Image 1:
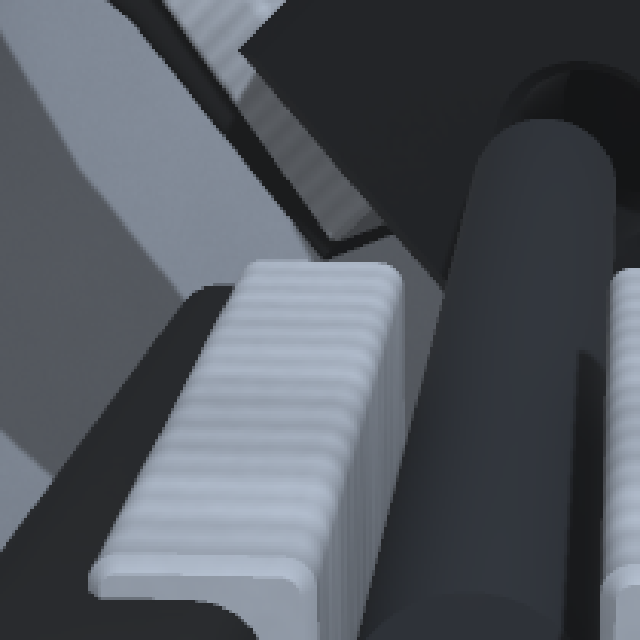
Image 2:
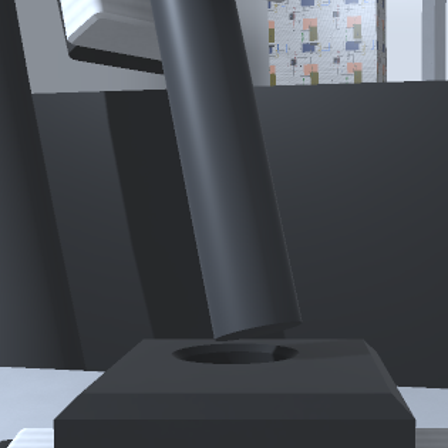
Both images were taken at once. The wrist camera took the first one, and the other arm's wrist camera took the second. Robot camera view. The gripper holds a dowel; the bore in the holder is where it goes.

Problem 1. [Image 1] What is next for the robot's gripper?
Swing the dowel's rear end 18° left, pivoting on its tip. Shift the dowel 2.2 mm right and 1.4 mm up in the image. Then slide it straight in.
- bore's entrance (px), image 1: x=587, y=160
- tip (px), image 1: x=544, y=186
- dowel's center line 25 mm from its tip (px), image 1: x=522, y=339
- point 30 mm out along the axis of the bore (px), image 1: x=406, y=317
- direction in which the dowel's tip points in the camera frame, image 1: [0.01, -0.21, 0.98]
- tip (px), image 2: x=258, y=331
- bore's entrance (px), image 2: x=235, y=353
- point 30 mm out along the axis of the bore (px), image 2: x=234, y=79
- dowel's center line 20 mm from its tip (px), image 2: x=224, y=160
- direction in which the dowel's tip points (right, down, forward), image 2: [0.20, 0.97, -0.16]
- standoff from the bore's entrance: 2.5 mm
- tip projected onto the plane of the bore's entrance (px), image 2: x=258, y=353
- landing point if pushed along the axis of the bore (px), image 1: x=556, y=175
